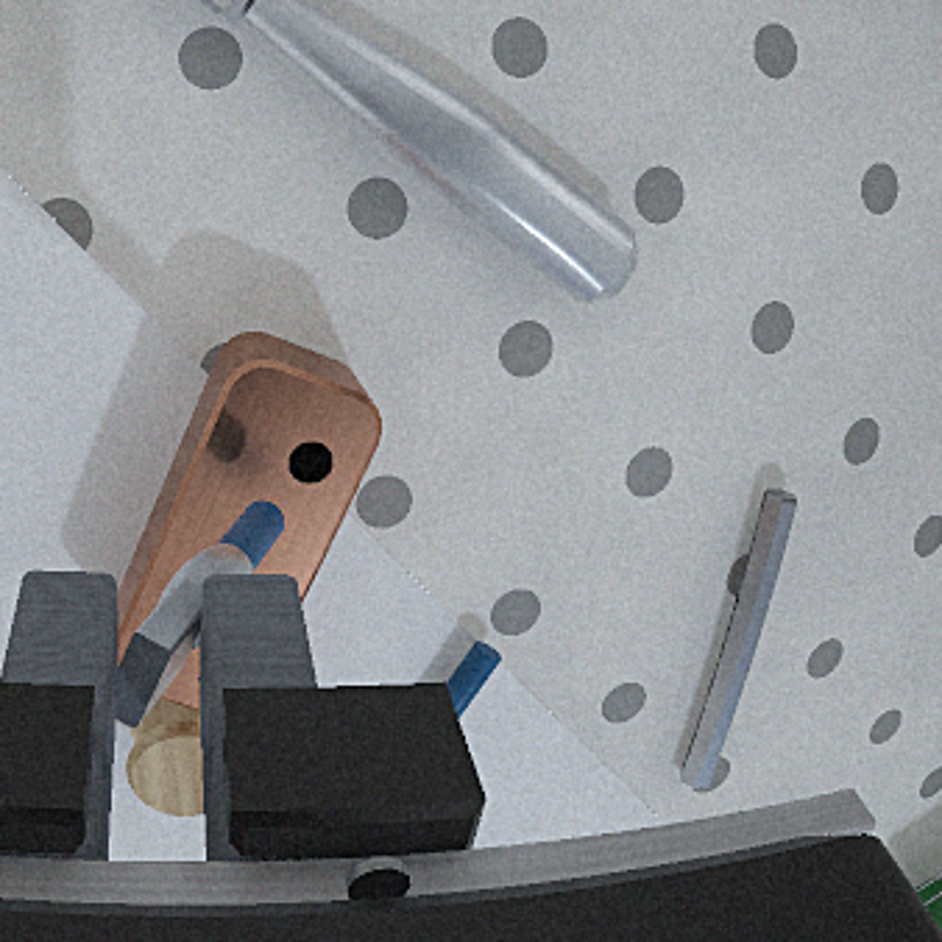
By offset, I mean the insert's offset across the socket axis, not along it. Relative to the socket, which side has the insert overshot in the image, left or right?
Left
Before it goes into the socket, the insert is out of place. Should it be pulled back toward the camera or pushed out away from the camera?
Pulled back
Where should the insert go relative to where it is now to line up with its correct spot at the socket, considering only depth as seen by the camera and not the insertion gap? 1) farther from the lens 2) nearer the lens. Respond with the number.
2
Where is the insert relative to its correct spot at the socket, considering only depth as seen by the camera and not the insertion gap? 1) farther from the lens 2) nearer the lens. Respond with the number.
1
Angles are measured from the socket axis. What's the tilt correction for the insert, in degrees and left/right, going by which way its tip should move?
21° left
